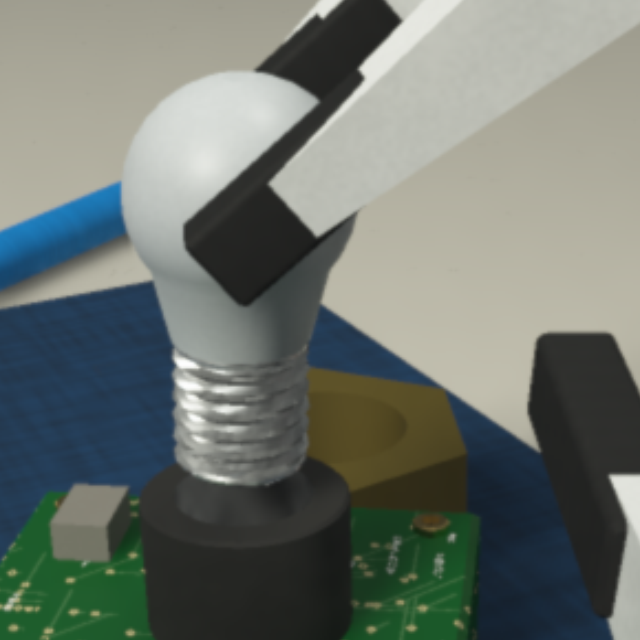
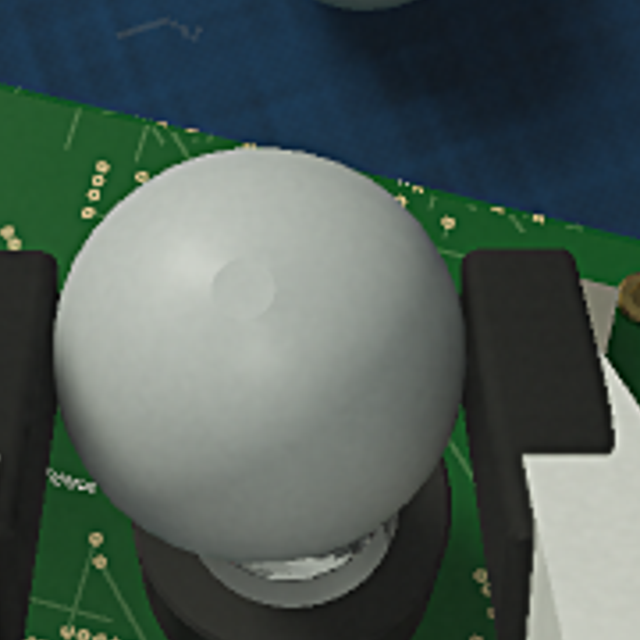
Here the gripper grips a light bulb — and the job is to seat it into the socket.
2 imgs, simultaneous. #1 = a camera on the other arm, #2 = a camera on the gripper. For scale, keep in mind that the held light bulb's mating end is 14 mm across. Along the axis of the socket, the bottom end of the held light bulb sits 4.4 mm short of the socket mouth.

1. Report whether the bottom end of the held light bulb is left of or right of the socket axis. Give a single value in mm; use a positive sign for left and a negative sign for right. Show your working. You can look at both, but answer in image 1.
Leading end at (241, 455), socket at (243, 492)
Gap along the axis ≈ 4.4 mm
Pushed straight in, it lands at (243, 493)
Its miss has a component of 0.5 px left
Scale that way ≈ 9.53 px/mm
Offset = 0.5 / 9.53 = 0.1 mm
So: 0.1
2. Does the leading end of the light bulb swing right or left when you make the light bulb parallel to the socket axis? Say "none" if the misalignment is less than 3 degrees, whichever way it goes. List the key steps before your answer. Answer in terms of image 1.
Leading end at (241, 455)
30 mm back along its center line: (239, 179)
If it were straight, that would be at (226, 173)
The difference has a component of 12.5 px right
At about 10.55 px/mm, that's 12.5 / 10.55 = 1.2 mm
Its rear end leans asin(1.2 / 30) = 2° that way, so its leading end points left
So: none
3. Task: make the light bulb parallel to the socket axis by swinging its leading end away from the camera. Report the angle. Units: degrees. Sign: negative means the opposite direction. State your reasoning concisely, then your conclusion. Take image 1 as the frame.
Leading end at (241, 455)
30 mm back along its center line: (239, 179)
If it were straight, that would be at (226, 173)
The difference has a component of 5.7 px towards the camera
At about 2.81 px/mm, that's 5.7 / 2.81 = 2.0 mm
Its rear end leans asin(2.0 / 30) = 4° that way, so its leading end points away from the camera
So: -4
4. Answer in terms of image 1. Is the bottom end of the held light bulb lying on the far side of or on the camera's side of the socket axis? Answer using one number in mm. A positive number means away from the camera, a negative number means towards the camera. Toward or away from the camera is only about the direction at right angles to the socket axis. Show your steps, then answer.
Image 1: leading end at (241, 455), socket at (243, 492)
Image 2: leading end at (289, 482), socket at (290, 501)
Let g be the gap along the axis, d the offset away from image 1's camera, and s the offset to the right in image 1
s ≈ 0.0 mm
In image 1 it looks 3.8 mm out along the axis: 0.89 g + 0.46 d = 3.8
In image 2 it looks -0.2 mm across the axis (right is positive): 1.0 d = -0.2
Solving: g = 4.4 mm, d = -0.2 mm
So: -0.2
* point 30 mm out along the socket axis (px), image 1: (229, 217)
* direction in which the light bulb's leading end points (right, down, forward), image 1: [0.03, 0.88, 0.47]
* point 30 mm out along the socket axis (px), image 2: (297, 356)
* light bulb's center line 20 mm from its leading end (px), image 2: (269, 400)
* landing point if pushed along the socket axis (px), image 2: (288, 500)
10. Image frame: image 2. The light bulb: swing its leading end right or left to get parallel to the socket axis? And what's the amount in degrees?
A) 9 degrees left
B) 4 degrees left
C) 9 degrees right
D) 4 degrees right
B
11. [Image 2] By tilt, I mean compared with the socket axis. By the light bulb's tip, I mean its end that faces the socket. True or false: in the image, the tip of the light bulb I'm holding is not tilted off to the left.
True
